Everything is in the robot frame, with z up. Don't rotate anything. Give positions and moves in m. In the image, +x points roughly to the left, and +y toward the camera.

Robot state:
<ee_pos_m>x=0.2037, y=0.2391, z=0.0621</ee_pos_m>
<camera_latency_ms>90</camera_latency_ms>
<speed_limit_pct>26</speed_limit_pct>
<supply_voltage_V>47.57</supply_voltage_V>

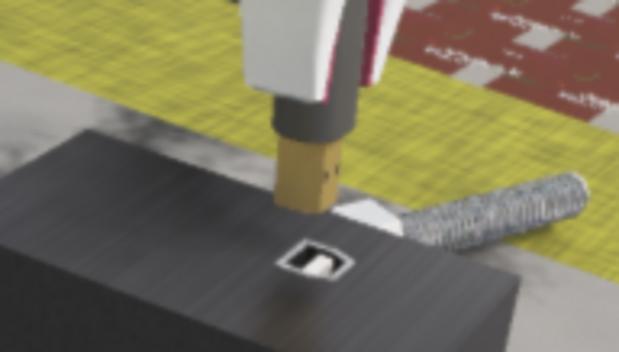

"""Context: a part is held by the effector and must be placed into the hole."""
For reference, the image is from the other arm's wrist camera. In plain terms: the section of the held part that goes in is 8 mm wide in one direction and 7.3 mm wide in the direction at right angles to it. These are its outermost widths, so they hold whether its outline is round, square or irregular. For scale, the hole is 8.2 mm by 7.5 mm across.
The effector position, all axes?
x=0.2037, y=0.2391, z=0.0621

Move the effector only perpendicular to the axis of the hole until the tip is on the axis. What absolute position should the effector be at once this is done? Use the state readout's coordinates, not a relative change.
x=0.2012, y=0.2424, z=0.0621

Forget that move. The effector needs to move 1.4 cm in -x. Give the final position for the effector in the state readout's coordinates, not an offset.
x=0.1897, y=0.2391, z=0.0621

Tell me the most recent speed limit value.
26%
